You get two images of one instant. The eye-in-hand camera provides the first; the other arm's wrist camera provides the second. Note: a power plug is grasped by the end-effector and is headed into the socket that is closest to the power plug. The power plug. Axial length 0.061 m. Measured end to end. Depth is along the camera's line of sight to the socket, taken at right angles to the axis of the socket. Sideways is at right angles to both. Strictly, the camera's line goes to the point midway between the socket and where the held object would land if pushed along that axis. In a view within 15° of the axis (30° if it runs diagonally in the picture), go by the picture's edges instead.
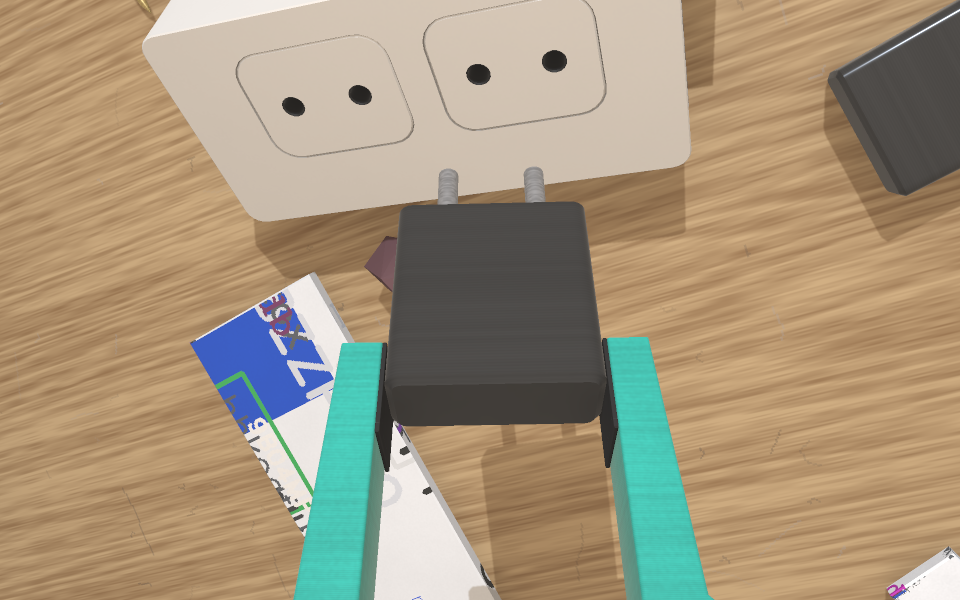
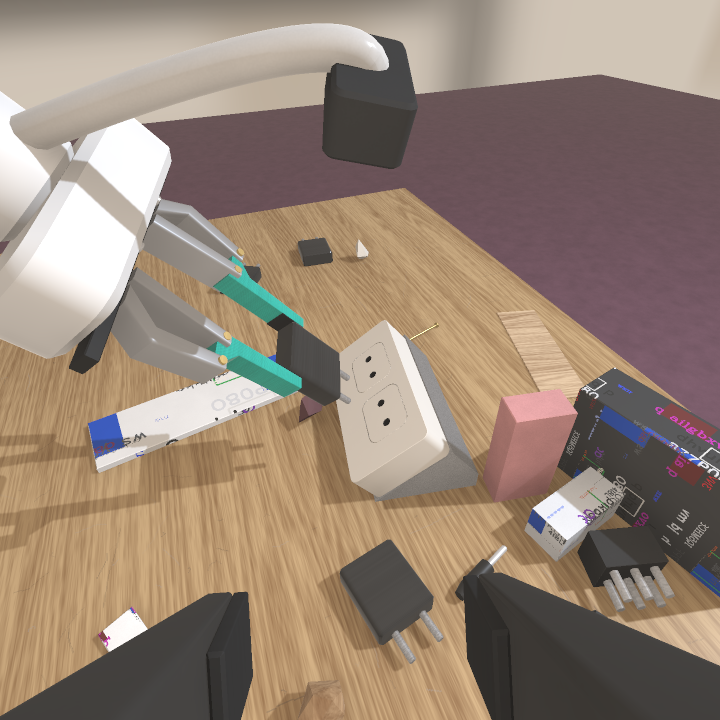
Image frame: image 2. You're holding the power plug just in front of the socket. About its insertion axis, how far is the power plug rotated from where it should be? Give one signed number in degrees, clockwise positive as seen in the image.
+13.2°
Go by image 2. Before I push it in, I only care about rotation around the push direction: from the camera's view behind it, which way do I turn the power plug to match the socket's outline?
Counterclockwise
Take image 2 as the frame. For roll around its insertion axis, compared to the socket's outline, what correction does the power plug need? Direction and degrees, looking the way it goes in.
Counterclockwise 13.2°
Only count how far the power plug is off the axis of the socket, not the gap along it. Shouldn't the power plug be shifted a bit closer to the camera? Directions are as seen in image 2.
Yes
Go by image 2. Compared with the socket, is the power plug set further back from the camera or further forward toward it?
Further back
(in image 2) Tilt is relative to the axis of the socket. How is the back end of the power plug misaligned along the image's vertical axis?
Tilted down
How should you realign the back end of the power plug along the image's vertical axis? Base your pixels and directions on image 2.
Tilt it up
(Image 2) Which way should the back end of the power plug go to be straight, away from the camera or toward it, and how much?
Away from the camera, 4.0 degrees.
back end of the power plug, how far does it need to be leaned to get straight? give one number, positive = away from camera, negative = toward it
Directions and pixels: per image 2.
+4.0°
